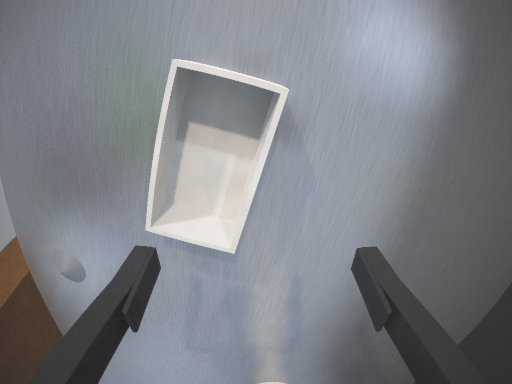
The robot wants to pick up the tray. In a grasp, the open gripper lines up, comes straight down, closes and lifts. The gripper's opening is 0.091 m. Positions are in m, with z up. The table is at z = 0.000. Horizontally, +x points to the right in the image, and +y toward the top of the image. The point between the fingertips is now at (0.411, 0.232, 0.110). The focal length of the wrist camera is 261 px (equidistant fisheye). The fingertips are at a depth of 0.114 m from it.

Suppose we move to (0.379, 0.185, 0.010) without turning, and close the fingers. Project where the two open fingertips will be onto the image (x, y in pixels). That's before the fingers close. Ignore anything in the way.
(167, 223) and (270, 224)

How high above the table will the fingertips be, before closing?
0.010 m

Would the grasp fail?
Yes
